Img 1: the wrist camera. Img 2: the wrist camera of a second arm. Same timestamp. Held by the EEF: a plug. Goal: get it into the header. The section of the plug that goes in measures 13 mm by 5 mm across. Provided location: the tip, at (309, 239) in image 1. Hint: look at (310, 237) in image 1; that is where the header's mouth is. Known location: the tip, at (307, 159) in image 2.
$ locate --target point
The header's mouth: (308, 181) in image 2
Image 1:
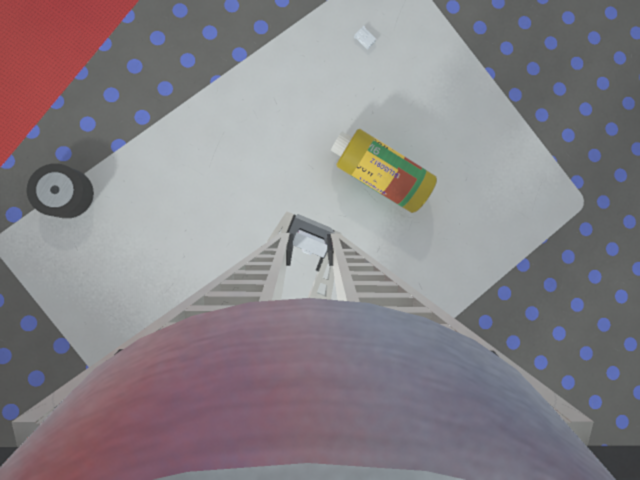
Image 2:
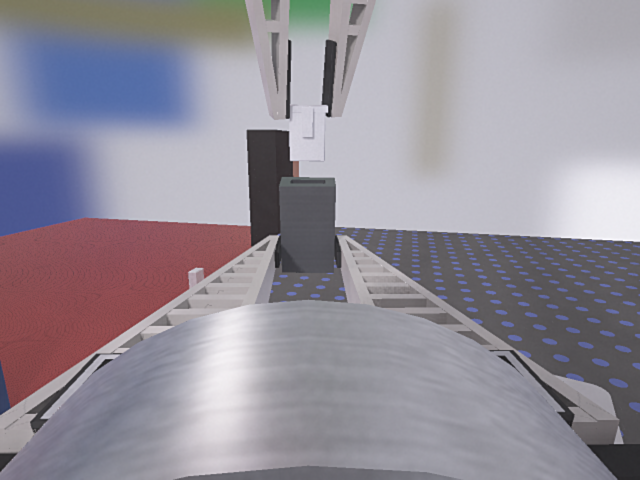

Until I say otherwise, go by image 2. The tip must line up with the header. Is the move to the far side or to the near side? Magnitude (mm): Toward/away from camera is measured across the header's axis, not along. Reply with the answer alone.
0.0 mm
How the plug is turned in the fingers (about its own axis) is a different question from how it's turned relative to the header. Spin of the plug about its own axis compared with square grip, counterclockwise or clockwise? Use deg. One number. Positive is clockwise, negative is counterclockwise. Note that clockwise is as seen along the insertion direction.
22
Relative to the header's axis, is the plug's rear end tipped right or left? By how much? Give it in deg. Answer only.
0 degrees
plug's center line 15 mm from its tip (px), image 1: (310, 243)
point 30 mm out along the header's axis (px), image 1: (310, 245)
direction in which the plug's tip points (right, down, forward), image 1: [-0.03, -0.11, 0.99]
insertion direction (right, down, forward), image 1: [-0.03, -0.12, 0.99]
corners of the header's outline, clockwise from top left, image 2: (291, 179), (325, 179), (325, 183), (290, 183)
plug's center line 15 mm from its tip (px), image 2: (307, 118)
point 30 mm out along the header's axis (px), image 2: (307, 99)
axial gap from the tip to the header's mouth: 8.5 mm
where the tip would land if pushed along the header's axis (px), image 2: (307, 181)
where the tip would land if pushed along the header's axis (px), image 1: (309, 237)
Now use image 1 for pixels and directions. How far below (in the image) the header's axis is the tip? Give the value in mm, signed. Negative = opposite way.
0.0
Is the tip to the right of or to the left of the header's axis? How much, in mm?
left, 0.2 mm
